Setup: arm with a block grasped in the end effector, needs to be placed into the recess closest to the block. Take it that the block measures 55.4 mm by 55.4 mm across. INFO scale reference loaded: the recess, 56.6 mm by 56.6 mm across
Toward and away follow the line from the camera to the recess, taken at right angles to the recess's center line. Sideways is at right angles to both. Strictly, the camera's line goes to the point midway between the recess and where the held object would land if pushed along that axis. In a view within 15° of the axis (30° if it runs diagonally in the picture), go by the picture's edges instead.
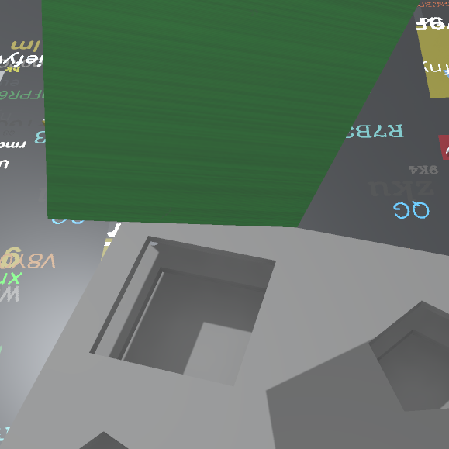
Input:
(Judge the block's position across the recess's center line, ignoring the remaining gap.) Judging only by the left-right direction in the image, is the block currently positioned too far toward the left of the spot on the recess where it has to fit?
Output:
No

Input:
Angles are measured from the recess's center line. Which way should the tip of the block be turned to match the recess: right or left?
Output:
Right

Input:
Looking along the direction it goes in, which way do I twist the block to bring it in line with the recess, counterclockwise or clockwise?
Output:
Twist it 27.1° clockwise.

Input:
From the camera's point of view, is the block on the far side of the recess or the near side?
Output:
The near side

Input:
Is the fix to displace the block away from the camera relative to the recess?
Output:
Yes

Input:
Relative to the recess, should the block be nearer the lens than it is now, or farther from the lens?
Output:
Farther
